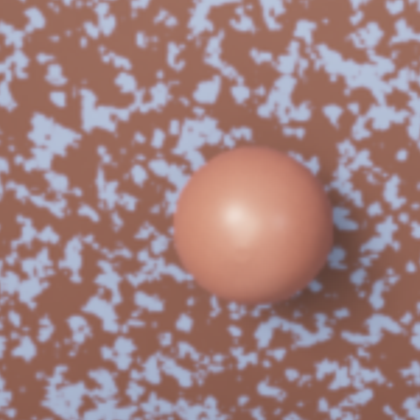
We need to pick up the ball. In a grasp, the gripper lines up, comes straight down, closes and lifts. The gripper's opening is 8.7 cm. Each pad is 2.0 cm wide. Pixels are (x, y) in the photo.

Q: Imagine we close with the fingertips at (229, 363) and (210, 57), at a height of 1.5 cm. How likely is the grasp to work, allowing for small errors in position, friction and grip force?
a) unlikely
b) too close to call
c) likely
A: c
